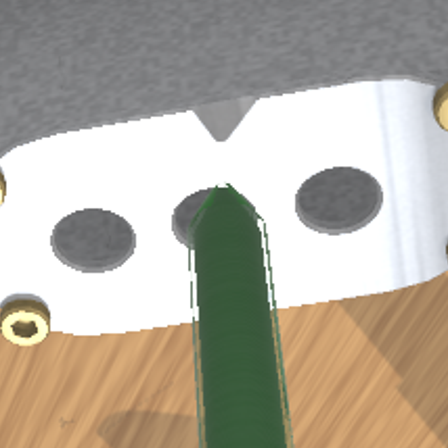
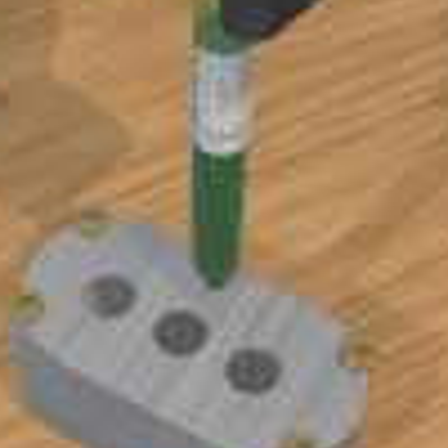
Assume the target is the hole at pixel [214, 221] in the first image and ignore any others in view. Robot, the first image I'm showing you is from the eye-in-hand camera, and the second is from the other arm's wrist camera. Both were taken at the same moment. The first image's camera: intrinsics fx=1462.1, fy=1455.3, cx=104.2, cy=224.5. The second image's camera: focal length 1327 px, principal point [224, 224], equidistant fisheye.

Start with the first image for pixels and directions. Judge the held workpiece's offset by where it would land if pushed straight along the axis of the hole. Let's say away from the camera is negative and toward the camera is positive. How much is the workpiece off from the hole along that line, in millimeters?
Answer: +8.7 mm
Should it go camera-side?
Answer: No.
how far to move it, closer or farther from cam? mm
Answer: farther, 8.7 mm
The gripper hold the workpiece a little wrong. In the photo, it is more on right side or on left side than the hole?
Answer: Right side
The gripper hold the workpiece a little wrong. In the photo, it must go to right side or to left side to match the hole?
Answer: Left side
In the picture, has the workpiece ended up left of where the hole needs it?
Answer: No
